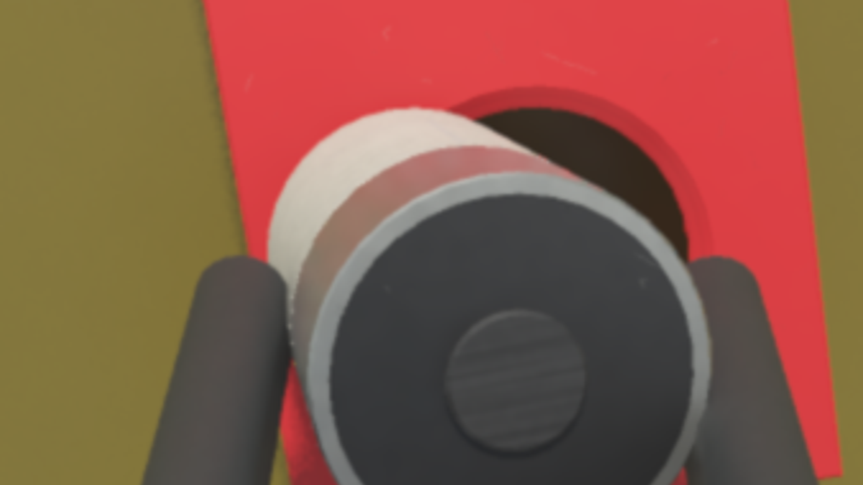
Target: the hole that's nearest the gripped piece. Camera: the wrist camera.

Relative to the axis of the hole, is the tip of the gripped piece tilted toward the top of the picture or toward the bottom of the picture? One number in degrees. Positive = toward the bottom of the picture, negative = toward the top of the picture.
1

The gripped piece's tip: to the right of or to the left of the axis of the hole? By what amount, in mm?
left, 11.2 mm

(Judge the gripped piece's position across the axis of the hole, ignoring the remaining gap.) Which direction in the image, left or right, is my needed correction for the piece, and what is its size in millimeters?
Right, 11.2 mm

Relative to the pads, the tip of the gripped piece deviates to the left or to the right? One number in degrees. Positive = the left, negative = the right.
9

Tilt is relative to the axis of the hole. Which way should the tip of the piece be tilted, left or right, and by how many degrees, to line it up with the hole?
Right, 9 degrees

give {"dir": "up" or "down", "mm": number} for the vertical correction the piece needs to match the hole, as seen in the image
{"dir": "down", "mm": 1.6}

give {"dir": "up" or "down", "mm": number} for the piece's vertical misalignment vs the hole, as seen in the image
{"dir": "up", "mm": 1.6}

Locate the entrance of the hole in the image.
[535, 265]

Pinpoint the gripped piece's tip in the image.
[412, 253]

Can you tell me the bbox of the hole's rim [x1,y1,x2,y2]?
[378, 108, 692, 416]

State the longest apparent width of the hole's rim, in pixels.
313 px

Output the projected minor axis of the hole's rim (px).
306 px

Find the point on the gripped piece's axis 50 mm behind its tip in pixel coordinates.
[514, 378]

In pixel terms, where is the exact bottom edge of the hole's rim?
[534, 416]

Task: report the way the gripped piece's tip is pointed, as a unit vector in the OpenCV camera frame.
[-0.16, -0.19, 0.97]

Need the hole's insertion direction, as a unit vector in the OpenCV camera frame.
[0.00, -0.20, 0.98]

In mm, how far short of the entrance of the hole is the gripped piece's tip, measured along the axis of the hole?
Unclear from nearly end-on: probably 0 to 8 mm. A look from the side would help.

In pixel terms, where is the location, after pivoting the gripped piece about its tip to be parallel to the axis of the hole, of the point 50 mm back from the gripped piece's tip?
[388, 388]

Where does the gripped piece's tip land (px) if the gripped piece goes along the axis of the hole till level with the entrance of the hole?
[413, 247]

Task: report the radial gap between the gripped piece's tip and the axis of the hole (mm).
11.3 mm
